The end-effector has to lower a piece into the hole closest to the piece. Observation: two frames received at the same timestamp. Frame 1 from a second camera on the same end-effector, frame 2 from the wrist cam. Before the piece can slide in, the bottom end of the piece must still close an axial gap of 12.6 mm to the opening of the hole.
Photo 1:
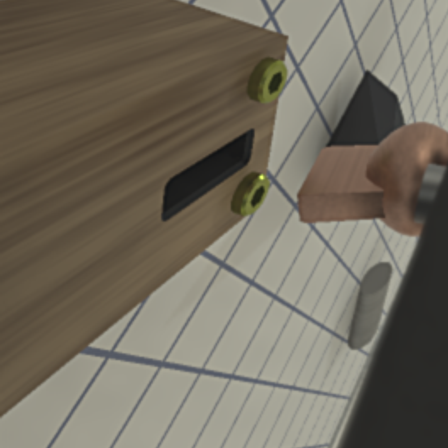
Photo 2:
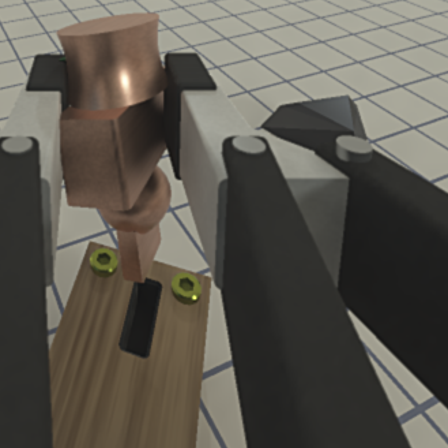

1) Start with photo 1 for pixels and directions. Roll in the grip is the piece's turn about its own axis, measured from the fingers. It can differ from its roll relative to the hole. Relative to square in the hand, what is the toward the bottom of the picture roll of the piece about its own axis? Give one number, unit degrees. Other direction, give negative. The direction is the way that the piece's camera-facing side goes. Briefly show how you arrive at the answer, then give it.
Across its tip, its midline runs from (310, 169) to (313, 195)
Square in the fingers, that would run from (309, 172) to (314, 191)
So it's rolled about 22° toward the top of the picture
Answer: -22
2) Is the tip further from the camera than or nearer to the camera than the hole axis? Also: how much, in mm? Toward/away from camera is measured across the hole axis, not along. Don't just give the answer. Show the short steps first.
Photo 1: tip at (311, 182), hole at (212, 171)
Photo 2: tip at (143, 260), hole at (141, 313)
Let g be the gap along the axis, d the offset away from photo 1's camera, and s the offset downward in photo 1
s ≈ -2.7 mm
In photo 1 it looks 12.3 mm out along the axis: 0.89 g + 0.45 d + 0.01 s = 12.3
In photo 2 it looks -0.1 mm across the axis (right is positive): 0.72 d + 0.69 s = -0.1
Solving: g = 12.6 mm, d = 2.4 mm
Answer: Further, 2.4 mm
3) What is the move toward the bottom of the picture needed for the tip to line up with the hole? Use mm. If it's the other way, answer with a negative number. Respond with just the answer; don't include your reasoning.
+2.7
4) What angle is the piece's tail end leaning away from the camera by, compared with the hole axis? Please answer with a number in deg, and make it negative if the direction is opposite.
+5
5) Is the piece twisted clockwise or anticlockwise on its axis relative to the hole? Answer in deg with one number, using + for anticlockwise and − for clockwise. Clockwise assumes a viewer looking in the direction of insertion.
-3
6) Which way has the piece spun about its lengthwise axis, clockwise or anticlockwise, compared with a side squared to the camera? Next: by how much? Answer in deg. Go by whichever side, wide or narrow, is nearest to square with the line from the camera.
Anticlockwise, 27°
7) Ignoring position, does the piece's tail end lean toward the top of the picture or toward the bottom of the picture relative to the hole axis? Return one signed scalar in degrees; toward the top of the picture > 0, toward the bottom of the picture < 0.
+21
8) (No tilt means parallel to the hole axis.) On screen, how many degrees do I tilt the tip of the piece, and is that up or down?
21°, up
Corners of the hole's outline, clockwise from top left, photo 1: (168, 183), (252, 132), (247, 160), (165, 217)
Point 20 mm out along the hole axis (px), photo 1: (347, 214)
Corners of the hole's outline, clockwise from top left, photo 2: (138, 277), (159, 284), (145, 355), (121, 346)
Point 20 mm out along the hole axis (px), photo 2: (144, 250)
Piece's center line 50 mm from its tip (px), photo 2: (111, 40)
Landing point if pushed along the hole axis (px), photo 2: (141, 298)
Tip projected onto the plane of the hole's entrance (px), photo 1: (229, 156)
